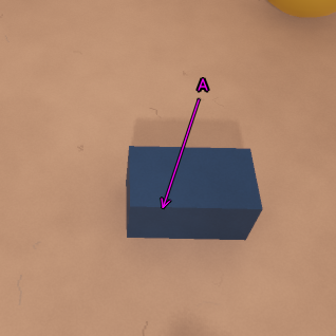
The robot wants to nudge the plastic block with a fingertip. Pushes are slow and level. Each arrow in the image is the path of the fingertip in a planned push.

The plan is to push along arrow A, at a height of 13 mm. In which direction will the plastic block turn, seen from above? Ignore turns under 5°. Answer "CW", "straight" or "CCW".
CCW
